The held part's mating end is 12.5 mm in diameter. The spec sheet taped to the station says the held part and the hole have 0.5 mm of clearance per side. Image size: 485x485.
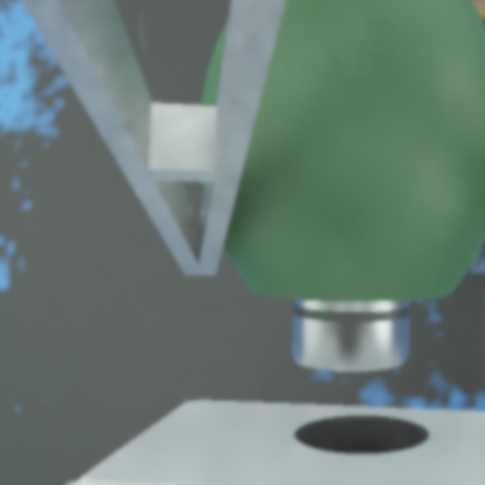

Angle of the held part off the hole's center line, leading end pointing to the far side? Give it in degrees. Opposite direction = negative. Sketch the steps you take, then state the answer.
If it were straight, the held part would be seen about 79° from end-on
It's seen about 79° from end-on
Its back end leans 79 - 79 = 0°
Final answer: 0
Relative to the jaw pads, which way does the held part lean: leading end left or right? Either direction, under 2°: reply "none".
none
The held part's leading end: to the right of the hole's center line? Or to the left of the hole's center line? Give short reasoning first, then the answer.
Leading end at (350, 359), hole at (362, 433)
Gap along the axis ≈ 7.6 mm
Pushed straight in, it lands at (348, 430)
Its miss has a component of 13.3 px left
Scale that way ≈ 9.33 px/mm
Offset = 13.3 / 9.33 = 1.4 mm
Final answer: Left
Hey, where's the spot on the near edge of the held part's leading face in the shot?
(350, 371)
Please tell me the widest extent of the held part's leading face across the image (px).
109 px
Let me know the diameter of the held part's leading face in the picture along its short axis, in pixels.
22 px
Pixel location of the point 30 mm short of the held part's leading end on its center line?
(357, 84)
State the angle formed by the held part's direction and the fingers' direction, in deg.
64°
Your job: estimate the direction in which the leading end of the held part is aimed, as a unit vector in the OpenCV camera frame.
[-0.02, 1.00, -0.05]
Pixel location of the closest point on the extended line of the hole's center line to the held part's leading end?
(364, 361)
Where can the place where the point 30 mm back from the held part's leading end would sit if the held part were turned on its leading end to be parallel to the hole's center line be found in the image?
(357, 84)
